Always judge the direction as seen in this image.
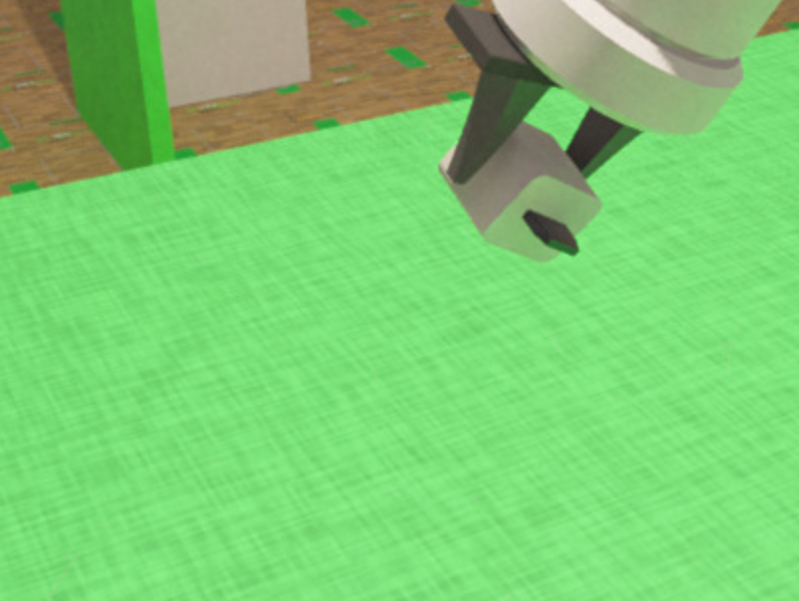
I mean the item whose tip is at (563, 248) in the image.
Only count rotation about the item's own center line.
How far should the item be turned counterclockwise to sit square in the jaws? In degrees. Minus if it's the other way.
+12
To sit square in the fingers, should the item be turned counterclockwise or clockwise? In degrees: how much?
12° counterclockwise
